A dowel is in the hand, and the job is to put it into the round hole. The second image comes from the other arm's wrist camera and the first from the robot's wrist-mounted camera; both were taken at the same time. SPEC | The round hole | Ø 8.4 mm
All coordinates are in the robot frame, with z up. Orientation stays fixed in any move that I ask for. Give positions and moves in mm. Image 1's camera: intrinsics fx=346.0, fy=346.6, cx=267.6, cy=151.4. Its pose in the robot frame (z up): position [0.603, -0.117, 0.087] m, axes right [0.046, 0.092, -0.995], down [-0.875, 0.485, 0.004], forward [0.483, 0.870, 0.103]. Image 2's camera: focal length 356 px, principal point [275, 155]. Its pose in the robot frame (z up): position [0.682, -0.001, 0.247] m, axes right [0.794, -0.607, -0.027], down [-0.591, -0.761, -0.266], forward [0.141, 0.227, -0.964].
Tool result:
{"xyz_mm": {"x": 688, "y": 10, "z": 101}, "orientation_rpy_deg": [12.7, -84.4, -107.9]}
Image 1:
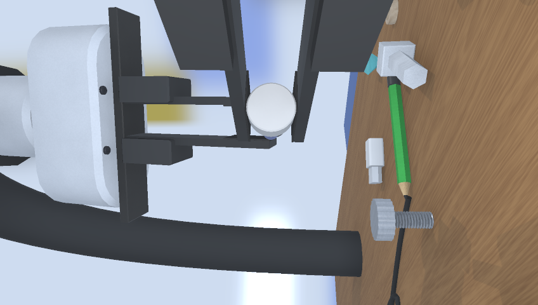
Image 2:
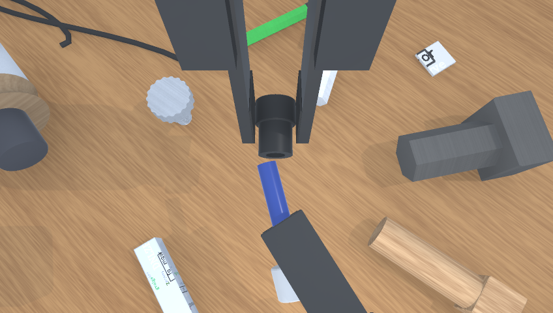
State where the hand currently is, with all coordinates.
{"x": 688, "y": 10, "z": 101}
